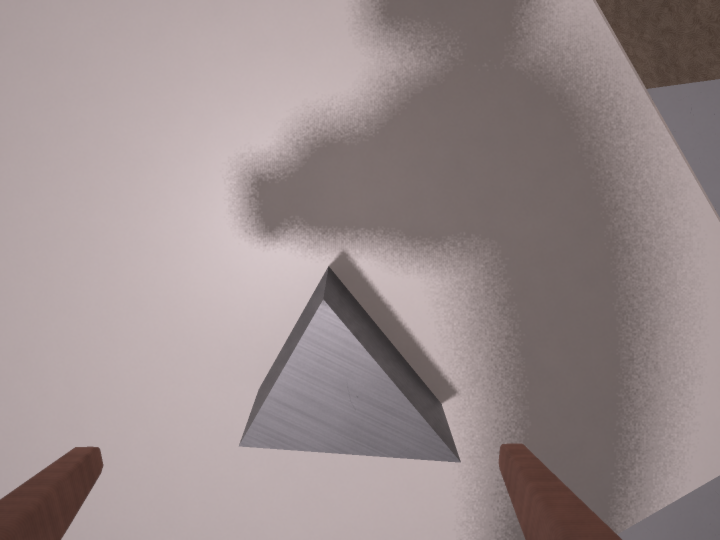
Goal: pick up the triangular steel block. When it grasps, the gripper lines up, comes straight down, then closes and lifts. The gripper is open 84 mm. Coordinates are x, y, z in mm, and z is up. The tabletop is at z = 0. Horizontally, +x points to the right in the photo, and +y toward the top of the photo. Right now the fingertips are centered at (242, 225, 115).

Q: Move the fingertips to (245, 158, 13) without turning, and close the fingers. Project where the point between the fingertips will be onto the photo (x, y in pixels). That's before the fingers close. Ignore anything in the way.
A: (336, 420)

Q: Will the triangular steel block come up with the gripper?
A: No.

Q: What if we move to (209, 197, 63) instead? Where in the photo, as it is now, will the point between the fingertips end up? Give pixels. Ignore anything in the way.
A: (222, 417)

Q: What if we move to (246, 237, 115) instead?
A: (319, 406)

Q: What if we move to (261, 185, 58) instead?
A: (376, 435)

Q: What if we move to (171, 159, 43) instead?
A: (153, 466)
